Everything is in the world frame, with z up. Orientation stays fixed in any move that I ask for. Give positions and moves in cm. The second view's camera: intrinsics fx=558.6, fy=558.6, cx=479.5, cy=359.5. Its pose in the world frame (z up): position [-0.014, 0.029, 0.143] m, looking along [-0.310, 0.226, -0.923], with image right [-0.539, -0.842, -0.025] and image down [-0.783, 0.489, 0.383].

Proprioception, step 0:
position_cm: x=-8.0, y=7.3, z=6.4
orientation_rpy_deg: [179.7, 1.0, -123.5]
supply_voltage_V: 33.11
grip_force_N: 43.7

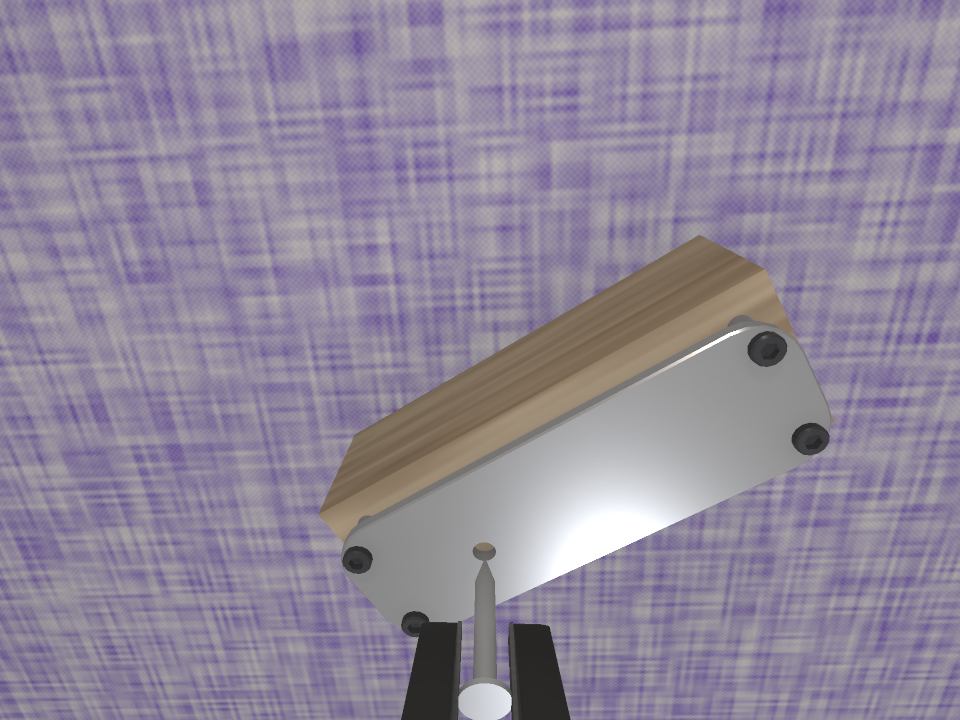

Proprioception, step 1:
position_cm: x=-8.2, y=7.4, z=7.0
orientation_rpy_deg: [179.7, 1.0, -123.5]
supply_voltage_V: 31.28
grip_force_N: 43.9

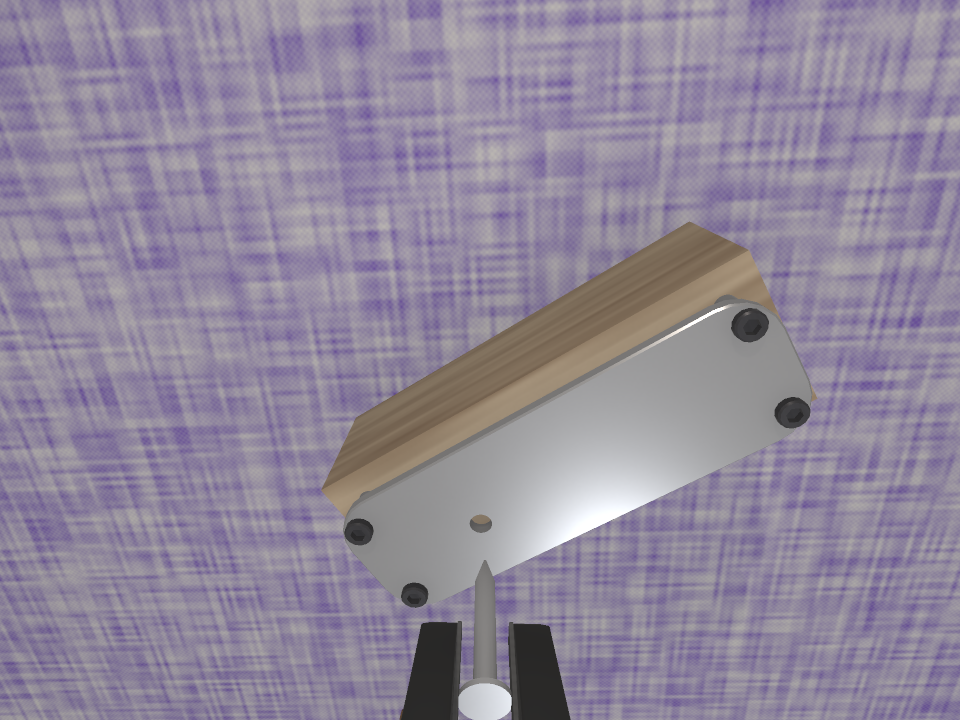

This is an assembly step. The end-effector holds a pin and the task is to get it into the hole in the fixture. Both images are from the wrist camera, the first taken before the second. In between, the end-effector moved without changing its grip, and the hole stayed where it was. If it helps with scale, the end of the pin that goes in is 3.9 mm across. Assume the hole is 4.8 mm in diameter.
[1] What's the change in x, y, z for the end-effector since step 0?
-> x=-0.2, y=0.1, z=0.6

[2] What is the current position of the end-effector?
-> x=-8.2, y=7.4, z=7.0

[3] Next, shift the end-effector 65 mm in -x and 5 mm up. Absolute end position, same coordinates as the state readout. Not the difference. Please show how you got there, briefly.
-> Now at x=-8.2, y=7.4, z=7.0
Move by x=-6.5, y=0.0, z=0.5
x: -8.2 - 6.5 = -14.7
y: 7.4 + 0.0 = 7.4
z: 7.0 + 0.5 = 7.5
Answer: x=-14.7, y=7.4, z=7.5
